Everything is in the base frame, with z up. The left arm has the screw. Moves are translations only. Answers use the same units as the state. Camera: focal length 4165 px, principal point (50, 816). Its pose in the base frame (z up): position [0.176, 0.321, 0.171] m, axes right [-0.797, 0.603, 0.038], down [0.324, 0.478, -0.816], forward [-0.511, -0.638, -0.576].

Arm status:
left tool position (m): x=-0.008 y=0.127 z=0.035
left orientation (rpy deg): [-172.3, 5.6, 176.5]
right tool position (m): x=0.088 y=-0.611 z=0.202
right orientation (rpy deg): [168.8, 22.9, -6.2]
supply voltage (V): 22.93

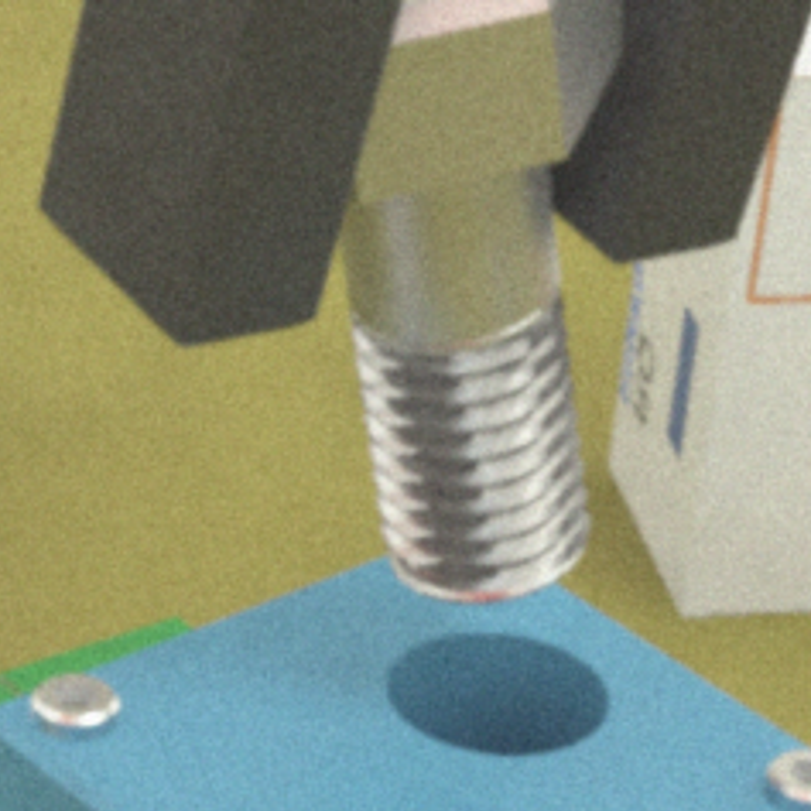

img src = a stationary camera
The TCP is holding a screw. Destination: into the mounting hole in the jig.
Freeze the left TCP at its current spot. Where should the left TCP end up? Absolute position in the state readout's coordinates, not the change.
x=-0.008 y=0.127 z=0.035
